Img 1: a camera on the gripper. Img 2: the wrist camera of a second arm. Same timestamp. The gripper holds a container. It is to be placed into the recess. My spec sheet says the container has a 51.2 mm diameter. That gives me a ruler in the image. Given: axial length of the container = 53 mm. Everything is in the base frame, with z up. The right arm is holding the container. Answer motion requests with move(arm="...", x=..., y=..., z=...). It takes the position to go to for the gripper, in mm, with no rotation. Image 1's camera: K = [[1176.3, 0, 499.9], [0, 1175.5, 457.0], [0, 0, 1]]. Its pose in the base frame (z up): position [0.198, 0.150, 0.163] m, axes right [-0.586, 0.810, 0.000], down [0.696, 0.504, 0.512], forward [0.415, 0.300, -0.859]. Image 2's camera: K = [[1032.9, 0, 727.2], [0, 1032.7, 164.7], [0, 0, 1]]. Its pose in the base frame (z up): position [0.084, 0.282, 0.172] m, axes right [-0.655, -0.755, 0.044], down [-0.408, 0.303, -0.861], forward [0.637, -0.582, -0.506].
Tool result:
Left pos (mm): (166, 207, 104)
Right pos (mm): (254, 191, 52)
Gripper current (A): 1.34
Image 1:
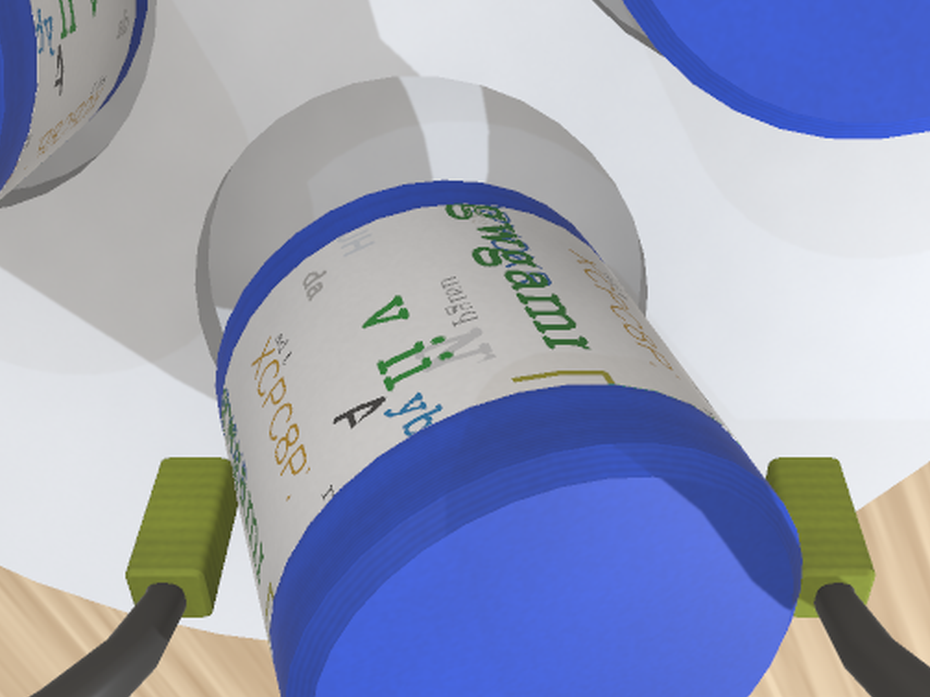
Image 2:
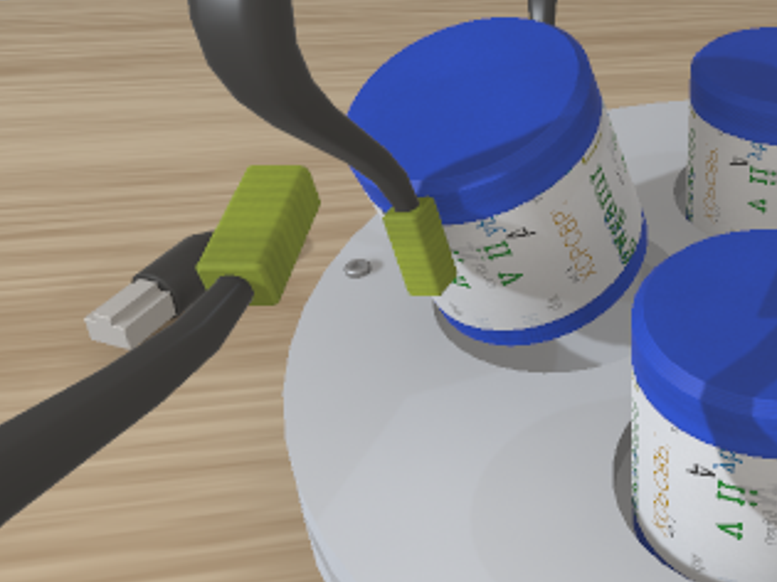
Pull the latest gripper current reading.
1.34 A
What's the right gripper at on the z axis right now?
52
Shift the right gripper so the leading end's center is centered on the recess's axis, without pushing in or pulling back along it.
move(arm="right", x=251, y=189, z=52)
